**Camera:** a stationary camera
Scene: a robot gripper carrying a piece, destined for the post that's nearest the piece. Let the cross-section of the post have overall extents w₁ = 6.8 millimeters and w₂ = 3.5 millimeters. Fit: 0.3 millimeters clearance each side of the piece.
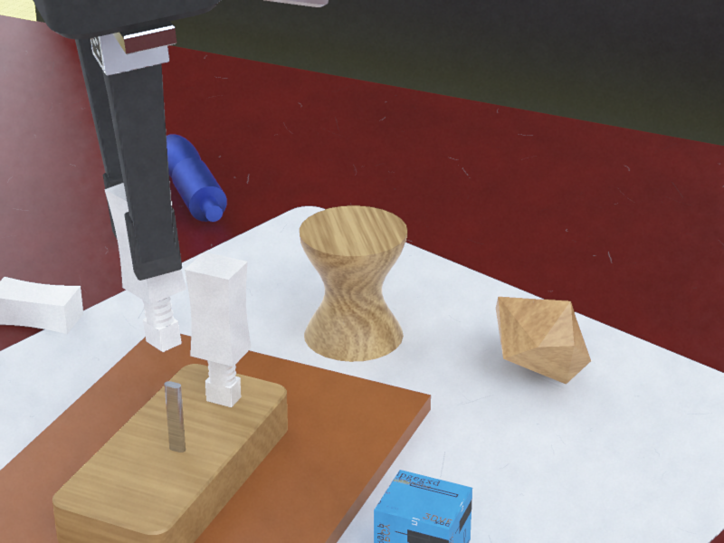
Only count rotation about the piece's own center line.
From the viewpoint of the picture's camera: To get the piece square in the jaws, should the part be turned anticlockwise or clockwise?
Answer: clockwise
